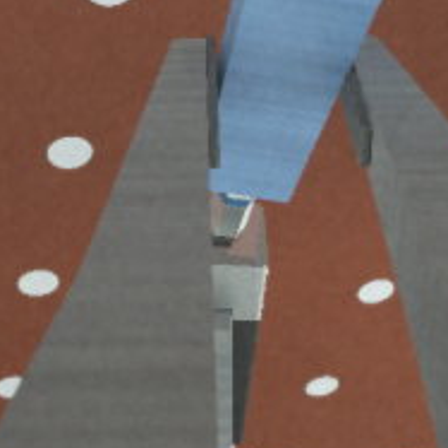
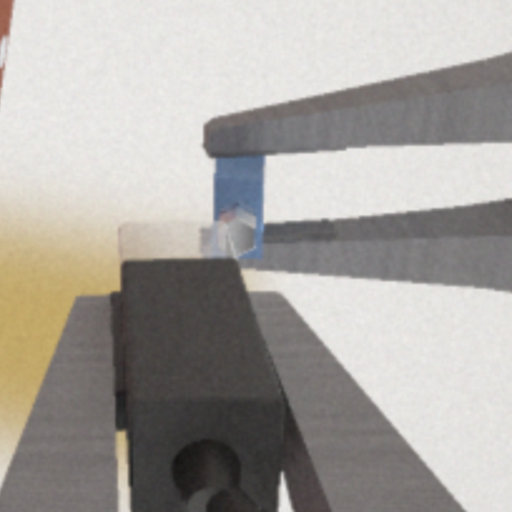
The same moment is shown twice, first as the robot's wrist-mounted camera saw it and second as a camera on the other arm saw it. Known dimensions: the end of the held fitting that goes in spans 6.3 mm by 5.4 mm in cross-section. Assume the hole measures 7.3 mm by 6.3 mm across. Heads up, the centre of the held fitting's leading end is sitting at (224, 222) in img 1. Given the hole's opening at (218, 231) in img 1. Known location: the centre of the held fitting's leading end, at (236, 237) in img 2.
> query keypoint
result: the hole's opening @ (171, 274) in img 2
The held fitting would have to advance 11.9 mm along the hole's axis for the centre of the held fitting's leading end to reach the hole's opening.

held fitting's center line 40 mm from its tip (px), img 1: (294, 20)
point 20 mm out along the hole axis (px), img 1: (228, 134)
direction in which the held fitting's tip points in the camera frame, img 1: [-0.18, 0.77, 0.61]
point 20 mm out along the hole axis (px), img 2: (162, 220)
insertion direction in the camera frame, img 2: [-0.01, 0.38, -0.93]
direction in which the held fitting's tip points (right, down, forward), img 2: [-0.16, 0.26, -0.95]
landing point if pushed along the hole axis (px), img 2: (248, 271)
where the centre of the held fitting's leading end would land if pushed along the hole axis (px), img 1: (218, 279)

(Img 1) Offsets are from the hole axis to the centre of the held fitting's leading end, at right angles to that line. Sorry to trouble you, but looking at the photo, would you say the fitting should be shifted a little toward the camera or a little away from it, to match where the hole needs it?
away

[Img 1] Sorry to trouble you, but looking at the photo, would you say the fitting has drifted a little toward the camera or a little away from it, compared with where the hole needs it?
toward

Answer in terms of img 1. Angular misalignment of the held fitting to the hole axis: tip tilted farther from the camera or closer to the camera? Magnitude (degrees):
farther, 8.1°

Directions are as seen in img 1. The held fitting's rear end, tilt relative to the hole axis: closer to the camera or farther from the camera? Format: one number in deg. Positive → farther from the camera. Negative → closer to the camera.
-8.1

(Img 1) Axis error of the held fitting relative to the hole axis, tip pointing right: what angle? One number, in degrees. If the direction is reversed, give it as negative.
-8.1

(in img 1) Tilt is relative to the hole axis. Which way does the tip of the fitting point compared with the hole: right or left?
Left

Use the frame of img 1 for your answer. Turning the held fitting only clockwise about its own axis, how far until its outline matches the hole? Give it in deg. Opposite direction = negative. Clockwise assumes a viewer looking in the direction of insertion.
0.0
